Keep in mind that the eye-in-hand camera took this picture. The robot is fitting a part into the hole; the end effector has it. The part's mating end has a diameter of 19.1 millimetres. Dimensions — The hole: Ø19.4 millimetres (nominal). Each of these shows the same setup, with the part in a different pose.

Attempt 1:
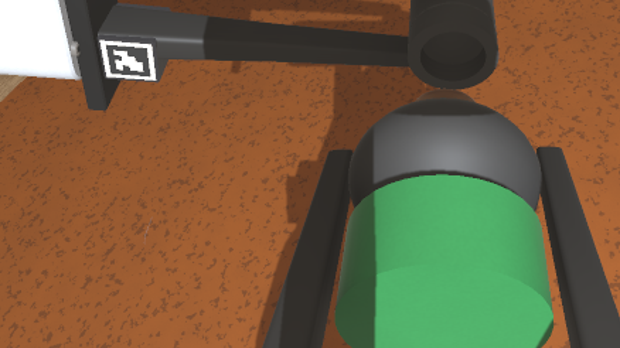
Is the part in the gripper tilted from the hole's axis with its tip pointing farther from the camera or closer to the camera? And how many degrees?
0°
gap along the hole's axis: 22.1 mm

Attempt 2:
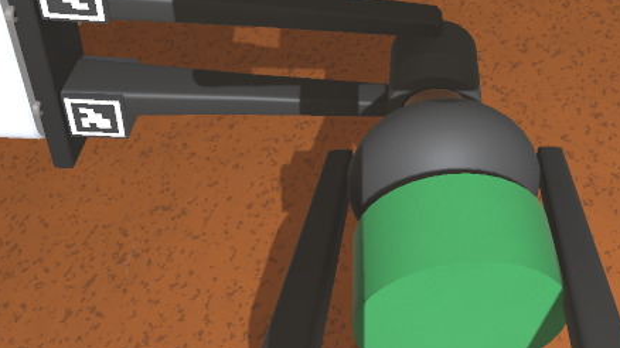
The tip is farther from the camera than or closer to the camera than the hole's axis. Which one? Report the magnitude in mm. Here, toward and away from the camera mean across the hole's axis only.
closer, 7.1 mm
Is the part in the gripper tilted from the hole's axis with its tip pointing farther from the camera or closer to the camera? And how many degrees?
0°
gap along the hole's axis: 7.4 mm

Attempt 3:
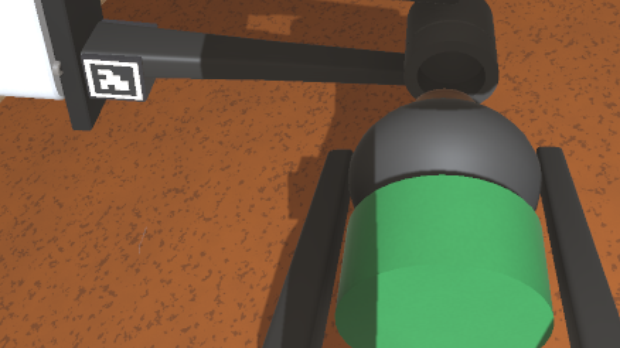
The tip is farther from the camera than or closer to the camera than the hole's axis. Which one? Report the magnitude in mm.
farther, 0.7 mm
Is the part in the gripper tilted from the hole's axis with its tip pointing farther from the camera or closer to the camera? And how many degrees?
0°
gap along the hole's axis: 13.0 mm

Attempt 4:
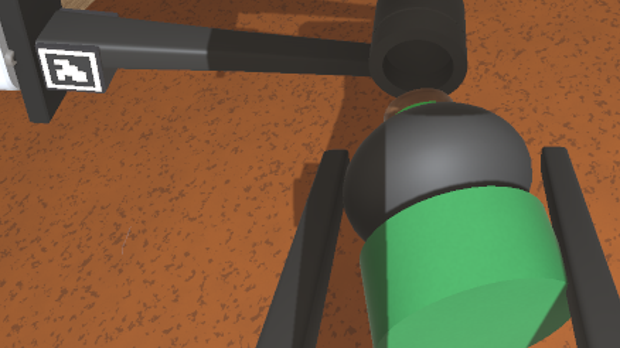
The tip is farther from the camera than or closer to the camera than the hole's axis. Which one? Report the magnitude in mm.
farther, 6.1 mm
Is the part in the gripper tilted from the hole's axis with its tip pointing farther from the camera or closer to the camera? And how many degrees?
closer, 6°
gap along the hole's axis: 10.4 mm
